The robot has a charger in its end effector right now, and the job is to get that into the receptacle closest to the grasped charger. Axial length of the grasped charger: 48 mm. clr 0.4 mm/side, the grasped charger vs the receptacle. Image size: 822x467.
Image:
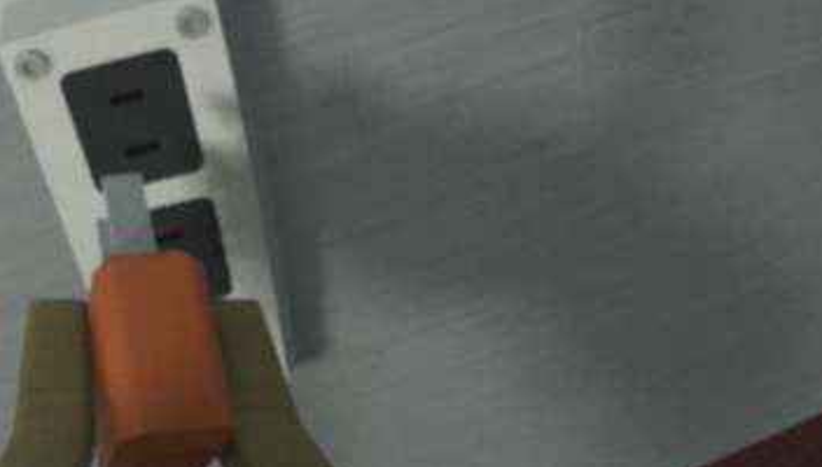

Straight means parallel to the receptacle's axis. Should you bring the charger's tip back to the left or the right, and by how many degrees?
The right, 4°
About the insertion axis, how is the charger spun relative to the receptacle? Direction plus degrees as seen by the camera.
CW 18°
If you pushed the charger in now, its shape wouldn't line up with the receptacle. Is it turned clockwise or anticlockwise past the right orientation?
It's turned clockwise past it.
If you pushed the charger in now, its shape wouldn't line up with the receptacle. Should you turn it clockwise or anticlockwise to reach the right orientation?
Turn it anticlockwise.
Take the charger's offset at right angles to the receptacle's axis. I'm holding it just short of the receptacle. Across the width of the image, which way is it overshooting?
To the left.
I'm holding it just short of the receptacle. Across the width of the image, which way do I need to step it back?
To the right.
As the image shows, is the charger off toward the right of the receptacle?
No
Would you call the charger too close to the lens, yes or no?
Yes
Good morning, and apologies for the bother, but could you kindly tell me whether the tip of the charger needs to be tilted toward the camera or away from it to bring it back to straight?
Away
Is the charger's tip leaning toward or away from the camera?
It's leaning toward the camera.
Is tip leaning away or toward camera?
toward
